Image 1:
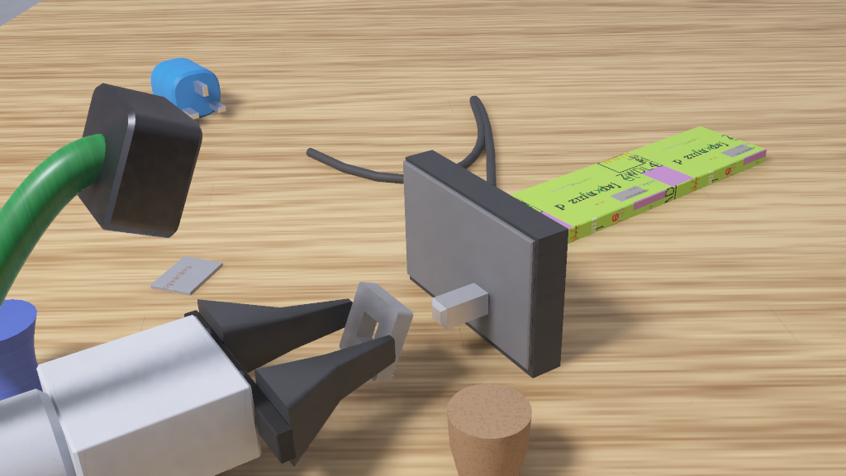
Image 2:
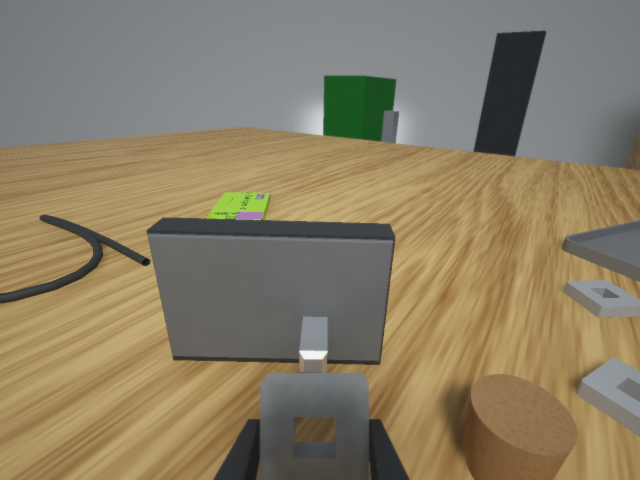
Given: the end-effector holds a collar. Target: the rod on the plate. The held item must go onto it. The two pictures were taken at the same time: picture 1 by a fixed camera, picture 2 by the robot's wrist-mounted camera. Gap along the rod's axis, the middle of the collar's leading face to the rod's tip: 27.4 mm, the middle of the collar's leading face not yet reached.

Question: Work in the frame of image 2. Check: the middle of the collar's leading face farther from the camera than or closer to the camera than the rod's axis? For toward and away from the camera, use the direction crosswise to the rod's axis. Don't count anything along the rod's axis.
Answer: Closer
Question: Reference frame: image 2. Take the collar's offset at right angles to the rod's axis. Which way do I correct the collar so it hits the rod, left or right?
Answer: left
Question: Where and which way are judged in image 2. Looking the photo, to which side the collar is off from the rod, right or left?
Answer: Right
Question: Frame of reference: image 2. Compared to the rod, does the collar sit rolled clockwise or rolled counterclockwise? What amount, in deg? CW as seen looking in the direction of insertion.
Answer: Counterclockwise, 2 degrees
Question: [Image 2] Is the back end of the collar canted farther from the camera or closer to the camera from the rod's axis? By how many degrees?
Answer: Closer, 24 degrees
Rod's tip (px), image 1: (436, 315)
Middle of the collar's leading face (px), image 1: (383, 331)
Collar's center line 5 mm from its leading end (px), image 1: (373, 330)
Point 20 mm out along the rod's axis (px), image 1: (396, 329)
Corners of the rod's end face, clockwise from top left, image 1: (431, 305), (440, 312), (440, 325), (432, 318)
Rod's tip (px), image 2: (312, 365)
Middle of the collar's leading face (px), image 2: (315, 422)
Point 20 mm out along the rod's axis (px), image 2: (310, 409)
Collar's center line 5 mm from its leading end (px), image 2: (314, 431)
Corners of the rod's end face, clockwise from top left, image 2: (304, 358), (322, 359), (321, 372), (304, 372)
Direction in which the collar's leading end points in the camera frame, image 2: [-0.01, -0.01, 1.00]
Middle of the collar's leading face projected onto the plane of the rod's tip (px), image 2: (317, 359)
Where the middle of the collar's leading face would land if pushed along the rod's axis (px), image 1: (438, 310)
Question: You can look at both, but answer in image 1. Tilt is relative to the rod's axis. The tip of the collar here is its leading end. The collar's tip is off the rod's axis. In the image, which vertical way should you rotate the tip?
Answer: Up
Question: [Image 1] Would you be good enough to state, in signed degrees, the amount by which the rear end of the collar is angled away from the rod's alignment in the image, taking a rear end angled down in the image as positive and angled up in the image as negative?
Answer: -19°
